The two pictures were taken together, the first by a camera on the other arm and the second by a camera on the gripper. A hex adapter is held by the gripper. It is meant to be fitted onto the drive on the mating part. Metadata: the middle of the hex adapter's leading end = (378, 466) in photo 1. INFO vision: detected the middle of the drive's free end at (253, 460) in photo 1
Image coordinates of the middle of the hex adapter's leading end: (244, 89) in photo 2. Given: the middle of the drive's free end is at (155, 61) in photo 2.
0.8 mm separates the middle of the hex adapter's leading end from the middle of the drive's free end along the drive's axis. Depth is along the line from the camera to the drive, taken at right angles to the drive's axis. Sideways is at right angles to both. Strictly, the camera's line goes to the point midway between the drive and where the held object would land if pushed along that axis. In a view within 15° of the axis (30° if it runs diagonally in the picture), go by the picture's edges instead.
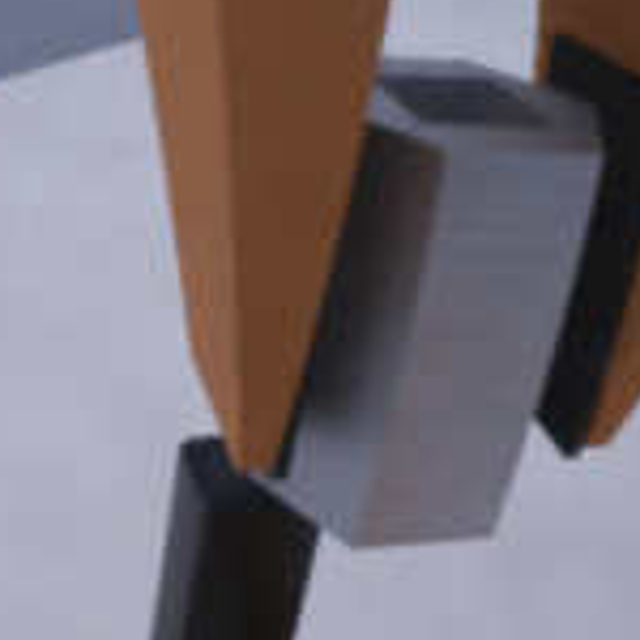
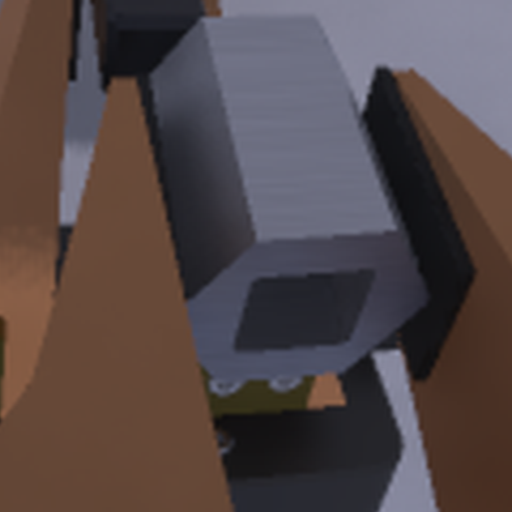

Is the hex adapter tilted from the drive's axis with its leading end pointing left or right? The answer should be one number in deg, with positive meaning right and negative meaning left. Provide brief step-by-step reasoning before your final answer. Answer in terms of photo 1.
Leading end at (378, 466)
20 mm back along its center line: (438, 215)
If it were straight, that would be at (428, 208)
The difference has a component of 9.7 px right
At about 14.66 px/mm, that's 9.7 / 14.66 = 0.7 mm
Its rear end leans asin(0.7 / 20) = 2° that way, so its leading end points left
Answer: -2
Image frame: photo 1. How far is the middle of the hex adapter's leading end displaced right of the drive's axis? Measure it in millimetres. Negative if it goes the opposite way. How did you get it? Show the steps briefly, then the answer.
Leading end at (378, 466), drive at (253, 460)
Gap along the axis ≈ 0.8 mm
Pushed straight on, it lands at (376, 475)
Its miss has a component of 123.9 px right
Scale that way ≈ 13.29 px/mm
Offset = 123.9 / 13.29 = 9.3 mm
Answer: 9.3
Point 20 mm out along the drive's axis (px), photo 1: (290, 204)
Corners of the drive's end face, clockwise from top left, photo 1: (190, 434), (288, 430), (319, 486), (215, 492)
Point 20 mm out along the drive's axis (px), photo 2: (182, 202)
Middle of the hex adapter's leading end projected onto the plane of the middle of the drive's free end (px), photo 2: (242, 84)
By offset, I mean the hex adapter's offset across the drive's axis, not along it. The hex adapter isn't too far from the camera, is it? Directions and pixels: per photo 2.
Yes, it is.
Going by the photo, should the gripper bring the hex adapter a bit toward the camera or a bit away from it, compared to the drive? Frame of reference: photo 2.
A bit toward the camera, 5.6 mm.
